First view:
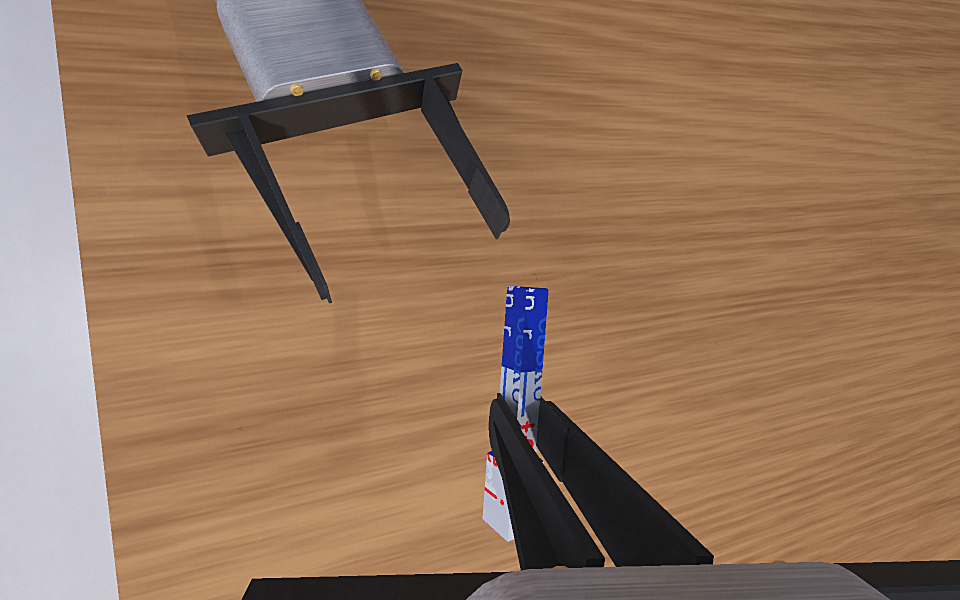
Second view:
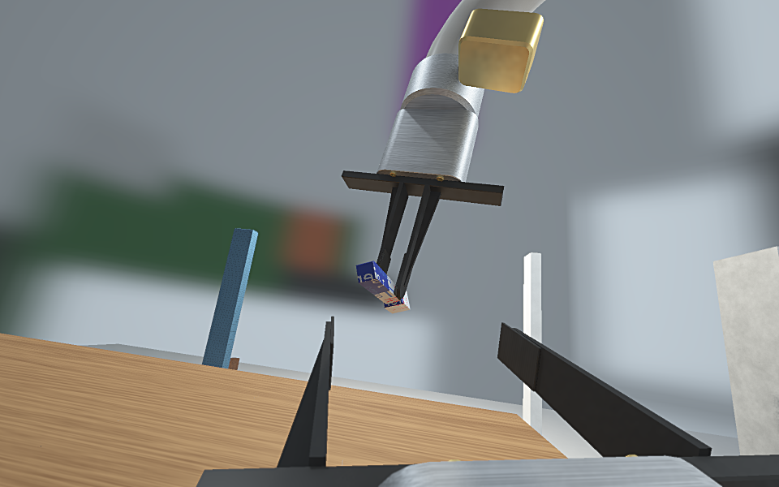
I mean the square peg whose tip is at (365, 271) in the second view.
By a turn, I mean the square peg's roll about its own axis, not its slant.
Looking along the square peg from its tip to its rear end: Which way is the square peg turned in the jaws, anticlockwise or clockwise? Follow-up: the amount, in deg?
26 degrees anticlockwise
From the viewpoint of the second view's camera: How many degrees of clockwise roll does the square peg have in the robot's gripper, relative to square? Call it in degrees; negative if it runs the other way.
-26
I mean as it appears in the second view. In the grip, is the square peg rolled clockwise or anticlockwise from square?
anticlockwise
